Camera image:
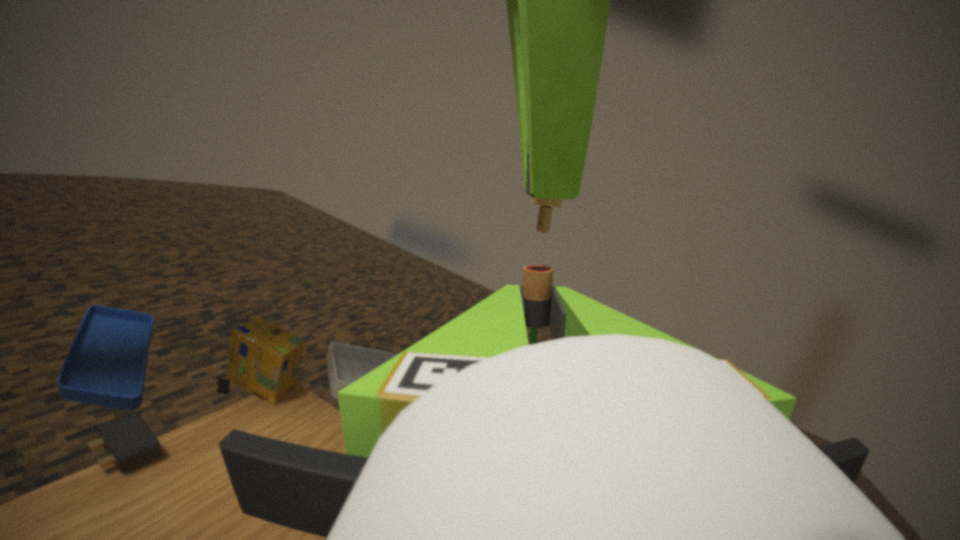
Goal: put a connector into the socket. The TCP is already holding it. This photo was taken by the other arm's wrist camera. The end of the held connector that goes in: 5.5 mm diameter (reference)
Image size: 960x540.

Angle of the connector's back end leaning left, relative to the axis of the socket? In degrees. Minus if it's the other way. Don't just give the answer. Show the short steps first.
Tip at (542, 232)
10 mm back along its center line: (545, 208)
If it were straight, that would be at (544, 207)
The difference has a component of 1.9 px right
At about 2.47 px/mm, that's 1.9 / 2.47 = 0.8 mm
Its back end leans asin(0.8 / 10) = 5° that way, so its tip points left
Answer: -5
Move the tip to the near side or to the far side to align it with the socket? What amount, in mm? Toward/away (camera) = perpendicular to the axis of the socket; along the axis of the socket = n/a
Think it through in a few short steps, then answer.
Tip at (542, 232), socket at (538, 268)
Gap along the axis ≈ 15.5 mm
Pushed straight in, it lands at (540, 269)
Its miss has a component of 0.4 px to the near side
Scale that way ≈ 0.59 px/mm
Offset = 0.4 / 0.59 = 0.7 mm
Answer: Far side, 0.7 mm
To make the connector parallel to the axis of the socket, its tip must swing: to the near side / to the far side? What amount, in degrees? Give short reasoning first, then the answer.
If it were straight, the connector would be seen about 81° from end-on
It's seen about 85° from end-on
Its back end leans 85 - 81 = 4° to the far side, so its tip points to the near side
Answer: Far side, 4°
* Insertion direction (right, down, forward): [-0.02, 0.97, 0.26]
